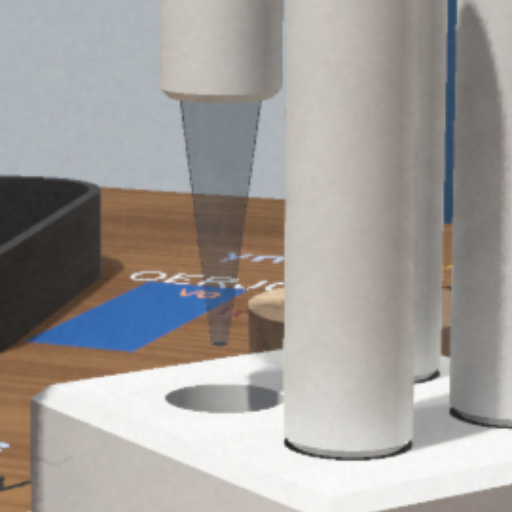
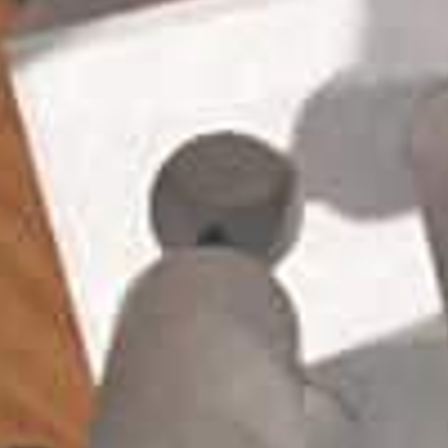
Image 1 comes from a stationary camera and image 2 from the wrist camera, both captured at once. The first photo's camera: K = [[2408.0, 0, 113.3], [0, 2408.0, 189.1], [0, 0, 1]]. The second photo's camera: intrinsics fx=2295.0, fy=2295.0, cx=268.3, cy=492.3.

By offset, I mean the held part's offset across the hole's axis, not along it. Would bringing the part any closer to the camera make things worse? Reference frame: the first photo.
Yes
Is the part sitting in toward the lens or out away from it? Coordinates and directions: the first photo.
in
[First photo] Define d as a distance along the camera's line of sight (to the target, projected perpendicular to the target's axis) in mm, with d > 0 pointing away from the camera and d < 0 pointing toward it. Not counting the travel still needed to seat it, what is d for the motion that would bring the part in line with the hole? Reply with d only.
0.7
